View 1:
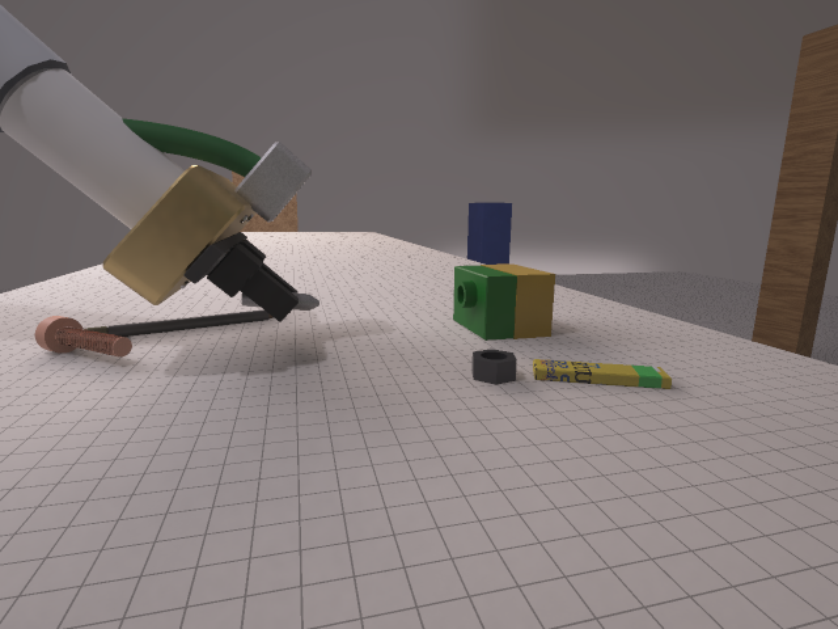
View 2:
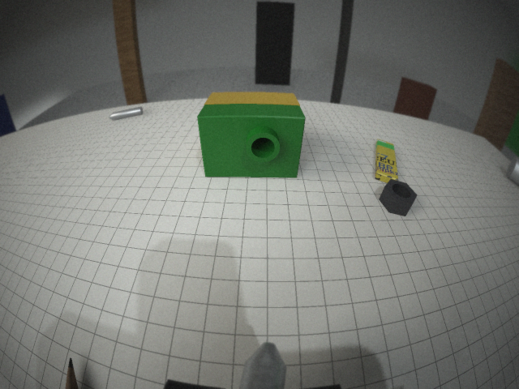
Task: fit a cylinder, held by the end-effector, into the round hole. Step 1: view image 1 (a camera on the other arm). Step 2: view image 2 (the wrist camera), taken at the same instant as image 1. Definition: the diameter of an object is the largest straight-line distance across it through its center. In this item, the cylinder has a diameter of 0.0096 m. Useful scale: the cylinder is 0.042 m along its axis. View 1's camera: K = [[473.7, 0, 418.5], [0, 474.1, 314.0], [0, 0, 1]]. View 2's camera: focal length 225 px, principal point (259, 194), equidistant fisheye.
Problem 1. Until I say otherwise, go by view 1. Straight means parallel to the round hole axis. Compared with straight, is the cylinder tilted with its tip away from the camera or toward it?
It's tilted with its tip toward the camera.

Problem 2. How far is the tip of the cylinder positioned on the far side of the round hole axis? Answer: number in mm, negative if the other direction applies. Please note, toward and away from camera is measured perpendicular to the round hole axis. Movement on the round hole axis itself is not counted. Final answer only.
+0.4

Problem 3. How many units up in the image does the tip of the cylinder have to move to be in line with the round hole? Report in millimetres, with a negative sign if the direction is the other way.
+1.7

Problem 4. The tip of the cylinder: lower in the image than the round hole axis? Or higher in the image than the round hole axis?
lower

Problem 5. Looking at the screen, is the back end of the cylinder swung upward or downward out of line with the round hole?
upward

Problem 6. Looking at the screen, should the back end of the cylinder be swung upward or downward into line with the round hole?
downward
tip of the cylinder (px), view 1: (319, 303)
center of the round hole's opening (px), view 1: (460, 294)
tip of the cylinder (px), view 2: (269, 343)
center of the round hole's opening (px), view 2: (262, 148)
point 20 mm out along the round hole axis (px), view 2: (263, 171)
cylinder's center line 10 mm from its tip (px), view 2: (262, 382)
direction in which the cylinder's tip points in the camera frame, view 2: [0.16, -0.58, 0.80]
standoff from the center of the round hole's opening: 86.4 mm
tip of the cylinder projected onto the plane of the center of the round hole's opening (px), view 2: (262, 151)
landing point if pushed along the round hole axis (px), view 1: (460, 297)
